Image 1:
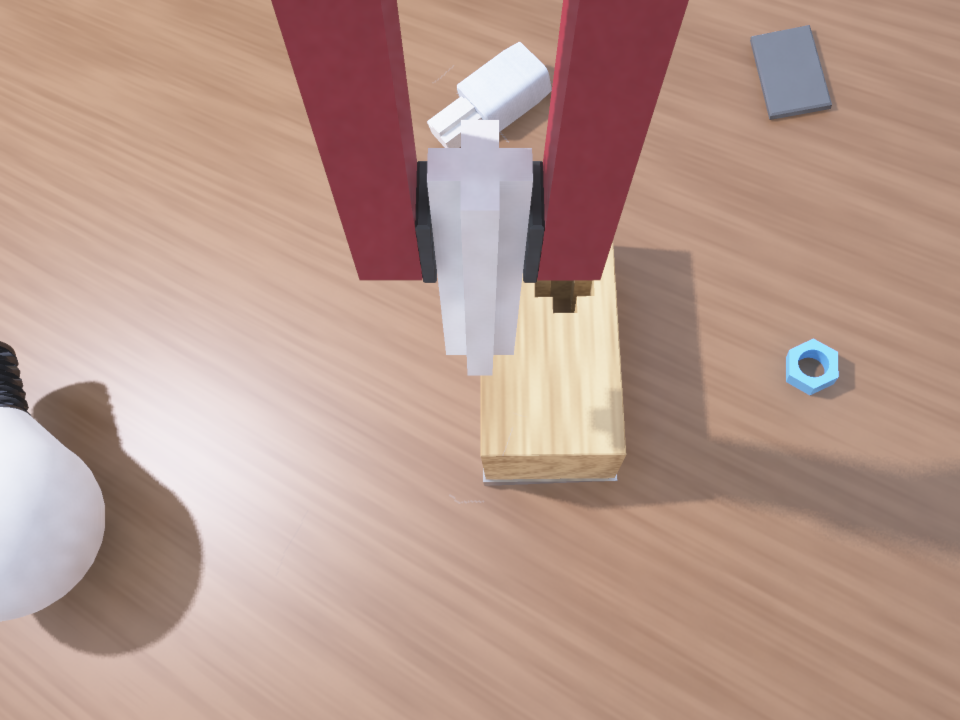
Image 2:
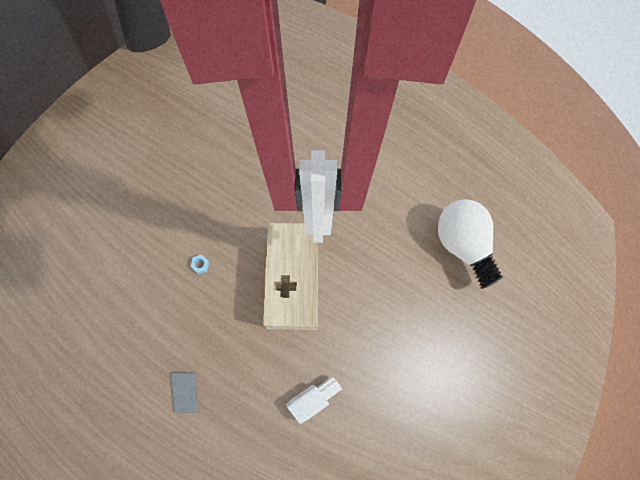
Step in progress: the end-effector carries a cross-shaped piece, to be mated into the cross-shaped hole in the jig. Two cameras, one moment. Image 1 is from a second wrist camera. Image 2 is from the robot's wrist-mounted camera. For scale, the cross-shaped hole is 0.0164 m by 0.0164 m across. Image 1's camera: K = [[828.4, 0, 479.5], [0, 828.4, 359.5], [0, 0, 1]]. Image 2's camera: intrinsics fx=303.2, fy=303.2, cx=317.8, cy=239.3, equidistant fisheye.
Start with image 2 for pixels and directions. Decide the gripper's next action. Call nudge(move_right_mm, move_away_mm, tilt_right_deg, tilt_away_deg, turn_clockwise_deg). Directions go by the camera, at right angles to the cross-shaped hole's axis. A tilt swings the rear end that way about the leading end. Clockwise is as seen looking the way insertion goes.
nudge(-22.5, -28.2, 3, 0, 0)
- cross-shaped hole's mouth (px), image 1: (564, 285)
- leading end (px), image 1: (479, 343)
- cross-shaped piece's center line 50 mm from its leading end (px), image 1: (479, 237)
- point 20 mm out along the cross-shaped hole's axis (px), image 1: (567, 252)
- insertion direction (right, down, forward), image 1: [0.05, 0.34, 0.94]
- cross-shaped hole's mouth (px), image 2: (285, 286)
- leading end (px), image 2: (318, 230)
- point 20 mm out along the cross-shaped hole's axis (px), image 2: (283, 279)
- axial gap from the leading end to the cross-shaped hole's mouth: 32.3 mm
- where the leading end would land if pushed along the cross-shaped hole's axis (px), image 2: (315, 247)
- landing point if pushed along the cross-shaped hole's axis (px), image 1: (486, 387)
